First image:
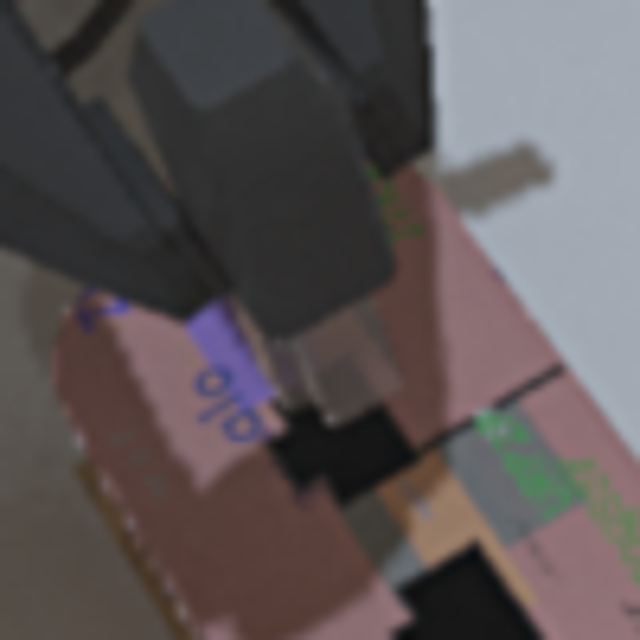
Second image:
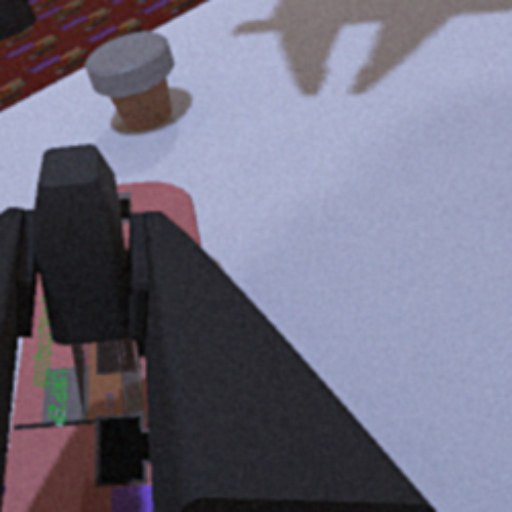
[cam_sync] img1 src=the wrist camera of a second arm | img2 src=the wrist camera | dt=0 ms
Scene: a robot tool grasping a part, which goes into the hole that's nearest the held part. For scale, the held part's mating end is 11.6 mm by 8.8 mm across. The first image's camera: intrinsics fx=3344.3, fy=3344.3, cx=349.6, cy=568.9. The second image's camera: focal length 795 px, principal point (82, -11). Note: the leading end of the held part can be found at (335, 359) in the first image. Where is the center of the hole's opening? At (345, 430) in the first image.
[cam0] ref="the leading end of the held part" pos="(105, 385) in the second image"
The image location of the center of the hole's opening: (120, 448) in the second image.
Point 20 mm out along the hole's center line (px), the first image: (288, 294)
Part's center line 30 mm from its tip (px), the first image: (248, 126)
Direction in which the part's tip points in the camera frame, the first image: [0.20, 0.50, 0.84]
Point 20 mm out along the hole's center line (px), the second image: (107, 347)
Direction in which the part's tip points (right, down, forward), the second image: [0.14, 0.94, 0.31]
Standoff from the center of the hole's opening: 11.4 mm
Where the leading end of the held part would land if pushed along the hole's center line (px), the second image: (112, 441)
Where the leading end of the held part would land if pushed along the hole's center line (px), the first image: (366, 434)

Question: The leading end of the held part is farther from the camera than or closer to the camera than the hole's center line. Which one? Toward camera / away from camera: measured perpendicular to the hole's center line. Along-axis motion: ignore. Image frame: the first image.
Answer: Closer

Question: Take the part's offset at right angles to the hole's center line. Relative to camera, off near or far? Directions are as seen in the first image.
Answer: Near

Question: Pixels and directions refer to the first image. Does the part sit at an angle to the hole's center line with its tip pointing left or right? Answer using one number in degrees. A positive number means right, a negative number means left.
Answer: -1
